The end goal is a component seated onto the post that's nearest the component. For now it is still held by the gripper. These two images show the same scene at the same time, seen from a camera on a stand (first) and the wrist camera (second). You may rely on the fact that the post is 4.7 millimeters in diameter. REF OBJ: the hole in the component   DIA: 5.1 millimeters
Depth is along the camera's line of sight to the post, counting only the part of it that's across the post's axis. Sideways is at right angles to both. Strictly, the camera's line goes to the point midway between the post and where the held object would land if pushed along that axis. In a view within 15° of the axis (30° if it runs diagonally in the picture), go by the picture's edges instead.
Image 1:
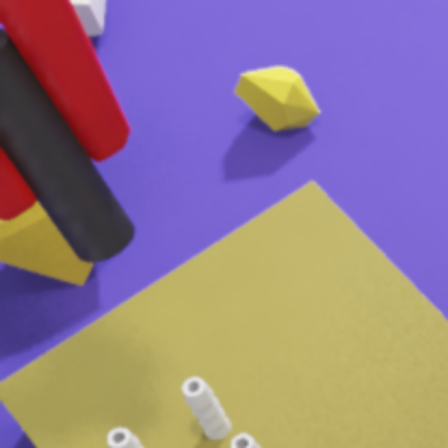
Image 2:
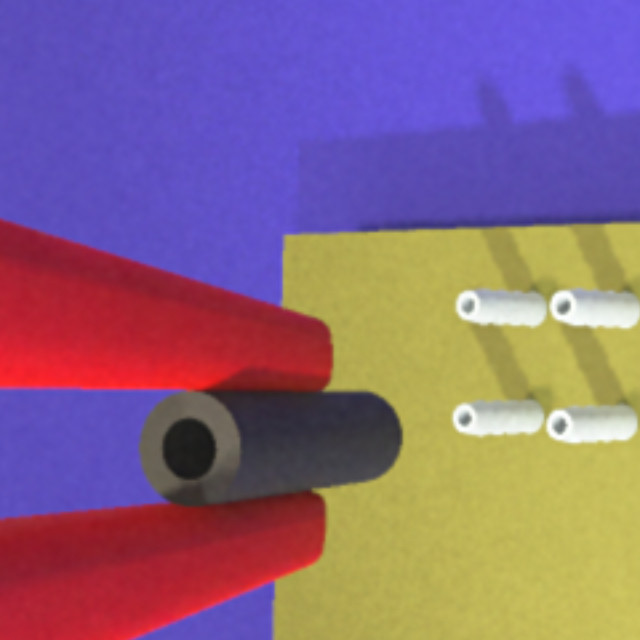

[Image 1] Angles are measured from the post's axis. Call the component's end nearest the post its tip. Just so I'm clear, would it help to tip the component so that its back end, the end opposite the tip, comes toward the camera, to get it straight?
Yes
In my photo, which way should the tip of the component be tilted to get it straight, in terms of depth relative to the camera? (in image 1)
Away from the camera
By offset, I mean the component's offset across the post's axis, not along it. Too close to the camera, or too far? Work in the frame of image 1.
Too far.
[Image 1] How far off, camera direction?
2.2 mm too far from the camera.
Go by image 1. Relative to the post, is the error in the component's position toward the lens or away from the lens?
Away from the lens
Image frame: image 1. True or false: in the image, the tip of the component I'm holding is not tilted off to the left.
True
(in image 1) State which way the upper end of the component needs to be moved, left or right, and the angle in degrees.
Right, 4 degrees
